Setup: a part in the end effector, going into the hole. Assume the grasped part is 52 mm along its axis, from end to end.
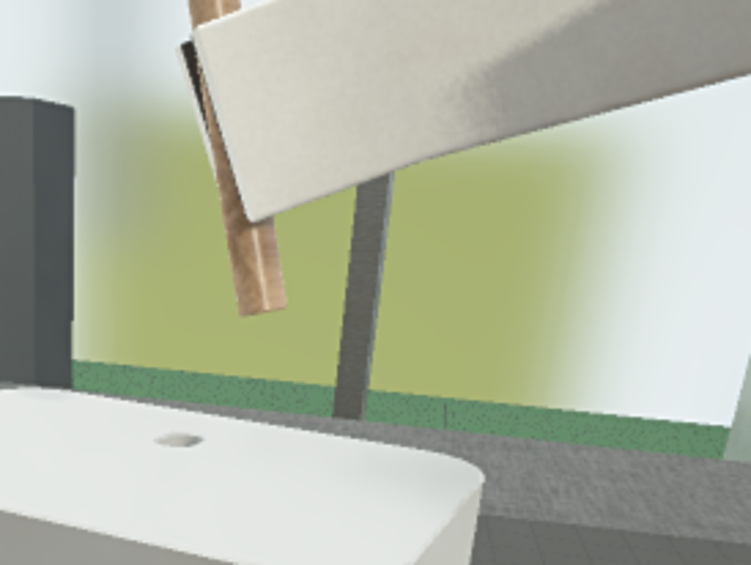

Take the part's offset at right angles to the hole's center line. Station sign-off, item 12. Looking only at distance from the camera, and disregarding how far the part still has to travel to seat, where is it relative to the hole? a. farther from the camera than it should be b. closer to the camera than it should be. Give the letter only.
b
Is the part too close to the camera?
Yes.
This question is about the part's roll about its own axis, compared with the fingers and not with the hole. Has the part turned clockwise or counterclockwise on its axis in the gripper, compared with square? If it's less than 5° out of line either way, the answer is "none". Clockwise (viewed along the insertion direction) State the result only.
clockwise
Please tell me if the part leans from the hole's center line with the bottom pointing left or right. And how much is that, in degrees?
14° right
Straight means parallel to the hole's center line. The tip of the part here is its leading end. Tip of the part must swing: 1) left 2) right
1
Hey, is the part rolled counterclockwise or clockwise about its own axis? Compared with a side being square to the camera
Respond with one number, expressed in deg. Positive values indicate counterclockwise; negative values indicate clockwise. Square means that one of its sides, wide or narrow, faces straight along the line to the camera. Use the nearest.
-21
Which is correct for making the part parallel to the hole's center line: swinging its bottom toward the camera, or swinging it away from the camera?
away
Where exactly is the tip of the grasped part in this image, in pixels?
(263, 313)
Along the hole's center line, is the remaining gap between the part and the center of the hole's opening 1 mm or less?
no
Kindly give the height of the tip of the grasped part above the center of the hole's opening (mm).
17.9
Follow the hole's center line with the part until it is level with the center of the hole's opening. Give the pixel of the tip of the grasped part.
(252, 452)
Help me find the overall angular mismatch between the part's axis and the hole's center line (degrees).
15
